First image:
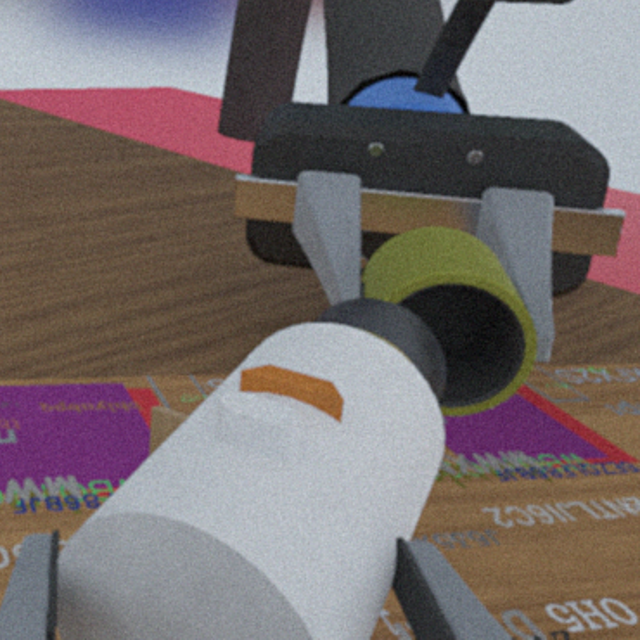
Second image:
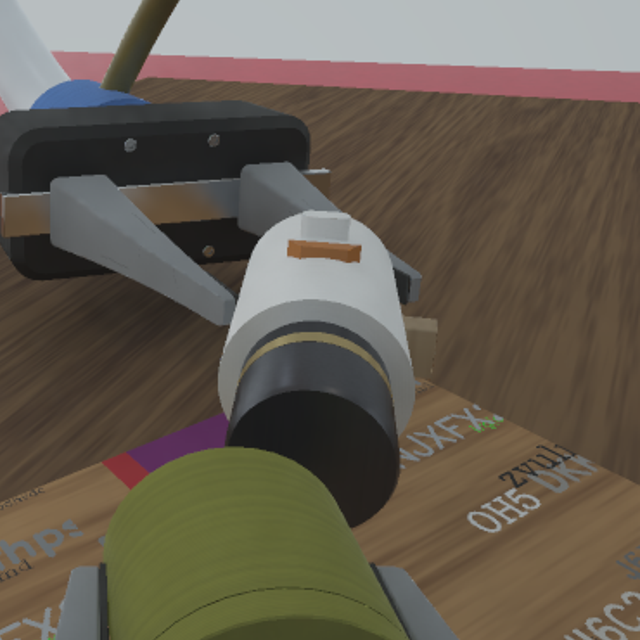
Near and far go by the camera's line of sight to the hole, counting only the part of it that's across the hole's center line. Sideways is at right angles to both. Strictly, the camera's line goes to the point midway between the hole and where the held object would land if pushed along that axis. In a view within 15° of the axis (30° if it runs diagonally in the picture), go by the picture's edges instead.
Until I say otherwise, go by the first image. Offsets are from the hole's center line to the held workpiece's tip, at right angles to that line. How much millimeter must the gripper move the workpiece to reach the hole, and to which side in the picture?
17.3 mm to the right

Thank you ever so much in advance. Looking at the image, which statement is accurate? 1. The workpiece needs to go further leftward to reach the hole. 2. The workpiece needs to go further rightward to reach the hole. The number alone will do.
2

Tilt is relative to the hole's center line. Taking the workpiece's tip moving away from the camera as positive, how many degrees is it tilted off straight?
5.9°

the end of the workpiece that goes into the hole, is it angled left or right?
right

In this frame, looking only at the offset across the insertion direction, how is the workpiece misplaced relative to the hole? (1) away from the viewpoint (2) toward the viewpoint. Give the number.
2

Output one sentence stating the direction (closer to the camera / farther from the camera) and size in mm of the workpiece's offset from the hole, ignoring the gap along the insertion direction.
The workpiece is 9.3 mm closer to the camera.

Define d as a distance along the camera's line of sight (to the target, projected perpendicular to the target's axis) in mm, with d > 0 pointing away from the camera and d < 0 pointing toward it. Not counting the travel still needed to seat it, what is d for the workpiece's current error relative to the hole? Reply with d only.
-9.3
